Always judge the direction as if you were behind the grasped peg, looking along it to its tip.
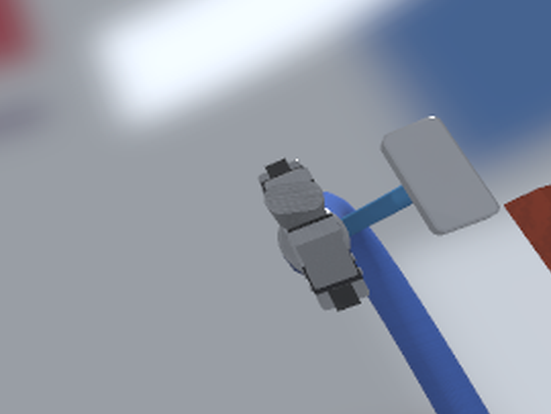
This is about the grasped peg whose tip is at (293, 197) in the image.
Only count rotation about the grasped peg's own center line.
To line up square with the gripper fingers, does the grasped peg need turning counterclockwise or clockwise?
clockwise
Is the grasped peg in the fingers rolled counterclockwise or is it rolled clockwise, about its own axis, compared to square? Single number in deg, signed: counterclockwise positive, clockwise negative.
15
